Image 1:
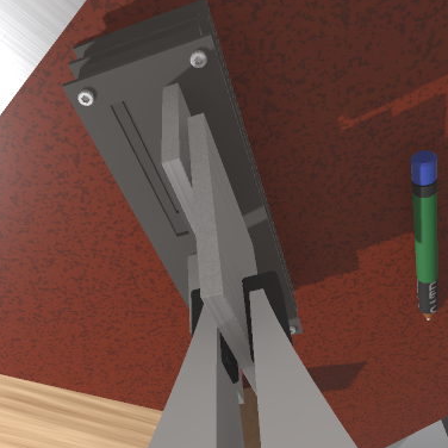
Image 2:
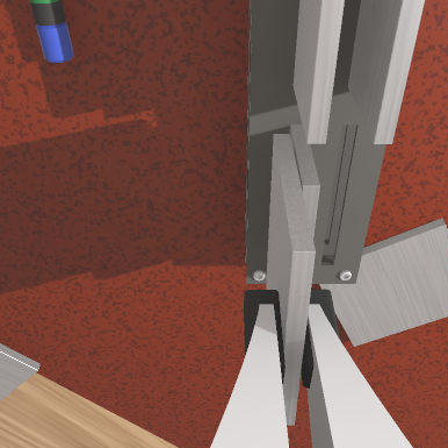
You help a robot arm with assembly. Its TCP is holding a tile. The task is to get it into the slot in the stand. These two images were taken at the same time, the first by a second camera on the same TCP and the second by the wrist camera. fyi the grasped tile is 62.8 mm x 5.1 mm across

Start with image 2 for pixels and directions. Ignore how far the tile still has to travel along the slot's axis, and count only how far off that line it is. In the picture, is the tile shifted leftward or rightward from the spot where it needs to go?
It's shifted leftward.

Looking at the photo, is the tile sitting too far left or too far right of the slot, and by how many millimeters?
Too far left, 23.2 mm

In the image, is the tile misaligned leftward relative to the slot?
Yes

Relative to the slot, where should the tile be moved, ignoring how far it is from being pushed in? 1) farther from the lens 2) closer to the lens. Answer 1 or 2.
1

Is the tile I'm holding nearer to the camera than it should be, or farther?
It's nearer than it should be.

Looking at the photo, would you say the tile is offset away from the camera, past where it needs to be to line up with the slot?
No

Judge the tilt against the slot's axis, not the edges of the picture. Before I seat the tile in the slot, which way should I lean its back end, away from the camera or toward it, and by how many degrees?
Away from the camera, by 3.5 degrees.

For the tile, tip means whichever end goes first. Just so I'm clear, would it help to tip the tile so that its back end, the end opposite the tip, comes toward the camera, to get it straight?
No

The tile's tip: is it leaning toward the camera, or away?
away
